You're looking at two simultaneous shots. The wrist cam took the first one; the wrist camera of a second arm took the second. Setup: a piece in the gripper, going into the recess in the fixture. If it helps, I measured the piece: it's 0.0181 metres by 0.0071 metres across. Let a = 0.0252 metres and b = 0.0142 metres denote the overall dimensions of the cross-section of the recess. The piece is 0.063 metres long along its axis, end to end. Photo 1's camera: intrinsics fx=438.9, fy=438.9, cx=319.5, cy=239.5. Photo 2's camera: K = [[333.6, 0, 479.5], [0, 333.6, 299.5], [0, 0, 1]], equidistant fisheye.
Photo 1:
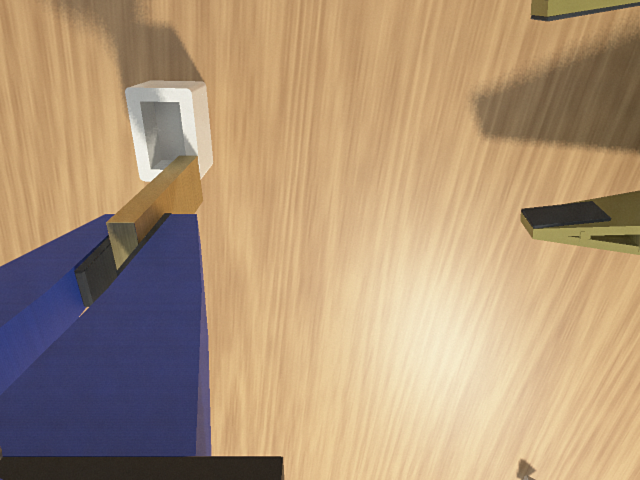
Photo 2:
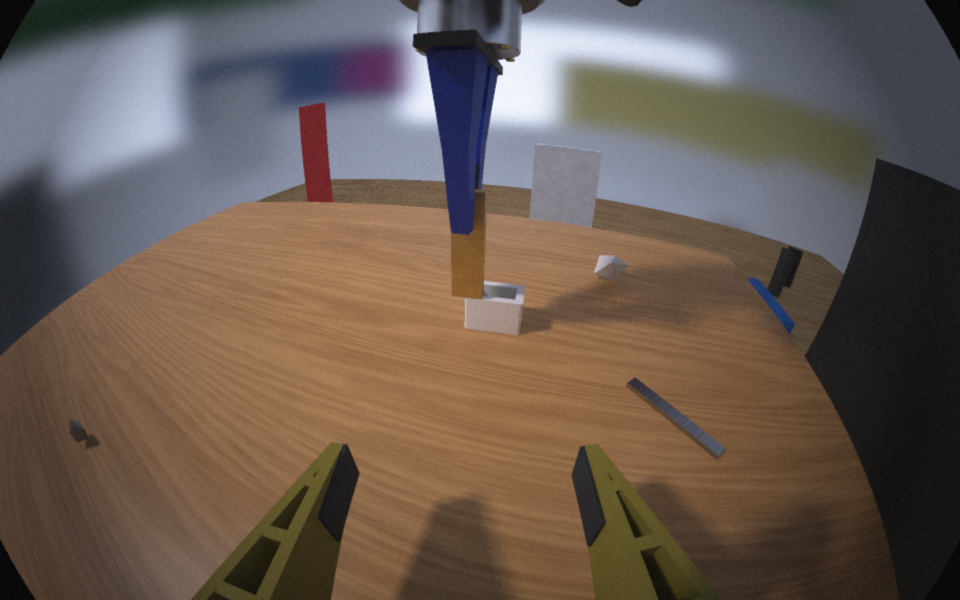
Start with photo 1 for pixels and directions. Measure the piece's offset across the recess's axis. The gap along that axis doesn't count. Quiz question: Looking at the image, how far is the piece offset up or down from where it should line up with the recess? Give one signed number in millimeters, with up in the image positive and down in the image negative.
-16.1 mm

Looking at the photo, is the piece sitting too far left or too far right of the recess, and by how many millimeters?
Too far right, 8.0 mm

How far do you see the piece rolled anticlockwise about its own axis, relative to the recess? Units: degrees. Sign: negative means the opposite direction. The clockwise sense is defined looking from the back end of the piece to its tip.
1
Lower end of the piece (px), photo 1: x=191, y=178
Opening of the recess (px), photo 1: x=164, y=136
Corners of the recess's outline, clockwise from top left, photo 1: x=139, y=101, x=179, y=102, x=187, y=170, x=150, y=169
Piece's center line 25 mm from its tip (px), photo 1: x=171, y=201
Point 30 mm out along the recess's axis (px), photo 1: x=133, y=158
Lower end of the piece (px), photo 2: x=467, y=294
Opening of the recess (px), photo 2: x=496, y=291
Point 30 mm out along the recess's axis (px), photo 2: x=498, y=246
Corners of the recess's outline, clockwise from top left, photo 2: x=478, y=283, x=517, y=288, x=515, y=299, x=473, y=294
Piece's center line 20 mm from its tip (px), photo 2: x=468, y=264
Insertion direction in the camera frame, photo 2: [-0.03, 0.85, 0.52]
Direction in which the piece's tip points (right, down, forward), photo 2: [-0.03, 0.85, 0.52]
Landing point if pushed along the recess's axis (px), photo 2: x=467, y=295
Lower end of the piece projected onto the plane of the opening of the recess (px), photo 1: x=191, y=178

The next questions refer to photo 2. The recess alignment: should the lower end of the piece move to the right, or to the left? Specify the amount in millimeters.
17.0 mm right

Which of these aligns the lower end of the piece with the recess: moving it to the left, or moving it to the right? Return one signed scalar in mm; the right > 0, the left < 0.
17.0
